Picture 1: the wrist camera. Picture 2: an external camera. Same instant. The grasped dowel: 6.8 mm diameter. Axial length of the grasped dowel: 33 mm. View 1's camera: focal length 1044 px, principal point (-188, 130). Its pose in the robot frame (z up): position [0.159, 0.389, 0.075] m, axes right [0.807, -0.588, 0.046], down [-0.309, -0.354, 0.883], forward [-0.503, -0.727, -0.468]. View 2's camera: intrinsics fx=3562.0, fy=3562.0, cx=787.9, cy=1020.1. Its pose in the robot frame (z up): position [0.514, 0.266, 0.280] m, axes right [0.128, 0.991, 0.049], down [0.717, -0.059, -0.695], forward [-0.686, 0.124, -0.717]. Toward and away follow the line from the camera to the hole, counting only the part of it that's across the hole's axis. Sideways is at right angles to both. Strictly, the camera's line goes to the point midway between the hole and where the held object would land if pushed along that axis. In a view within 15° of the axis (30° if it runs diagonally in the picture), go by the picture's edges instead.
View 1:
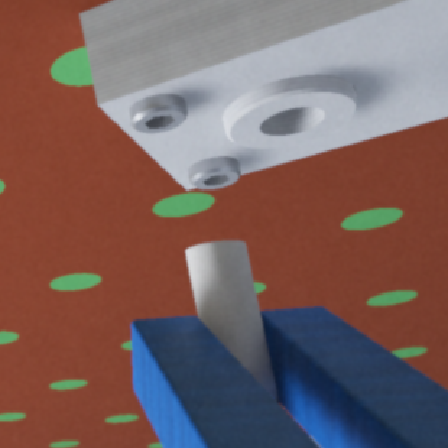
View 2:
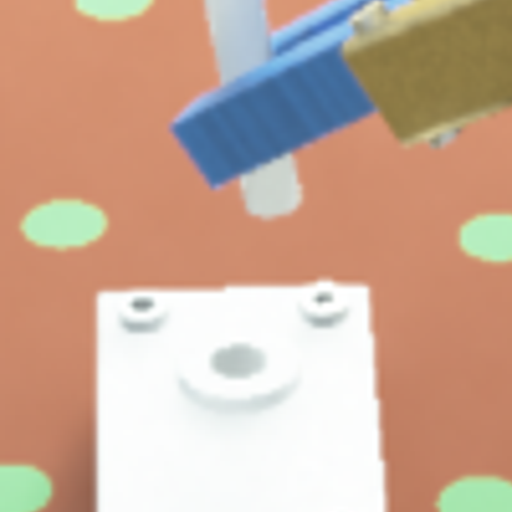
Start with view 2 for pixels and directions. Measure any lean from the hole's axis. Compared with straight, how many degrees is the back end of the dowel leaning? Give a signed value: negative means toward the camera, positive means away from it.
+3.8°

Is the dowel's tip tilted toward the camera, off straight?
Yes.

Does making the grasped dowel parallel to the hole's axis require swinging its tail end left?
No

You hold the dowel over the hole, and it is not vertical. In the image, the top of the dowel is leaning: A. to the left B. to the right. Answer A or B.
A

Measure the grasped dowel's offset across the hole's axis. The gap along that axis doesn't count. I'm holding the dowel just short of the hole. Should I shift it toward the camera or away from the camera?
I should shift it toward the camera.

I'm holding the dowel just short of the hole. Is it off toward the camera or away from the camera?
It's off away from the camera.
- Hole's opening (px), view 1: (291, 121)
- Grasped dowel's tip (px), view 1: (215, 247)
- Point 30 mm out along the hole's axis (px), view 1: (361, 357)
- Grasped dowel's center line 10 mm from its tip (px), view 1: (232, 331)
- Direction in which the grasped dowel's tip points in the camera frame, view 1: [-0.06, -0.94, 0.35]
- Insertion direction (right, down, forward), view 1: [-0.05, -0.88, 0.47]
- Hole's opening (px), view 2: (238, 361)
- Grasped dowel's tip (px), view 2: (273, 202)
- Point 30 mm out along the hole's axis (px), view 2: (223, 151)
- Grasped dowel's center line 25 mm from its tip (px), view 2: (237, 16)
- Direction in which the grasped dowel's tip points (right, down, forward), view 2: [0.07, 0.73, 0.68]
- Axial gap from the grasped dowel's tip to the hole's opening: 15.4 mm
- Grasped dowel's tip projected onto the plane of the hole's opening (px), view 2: (280, 306)
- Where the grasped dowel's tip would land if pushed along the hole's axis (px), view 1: (188, 134)

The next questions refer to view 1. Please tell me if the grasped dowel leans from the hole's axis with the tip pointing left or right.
Right

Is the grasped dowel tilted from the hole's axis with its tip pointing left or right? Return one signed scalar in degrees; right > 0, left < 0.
2.5
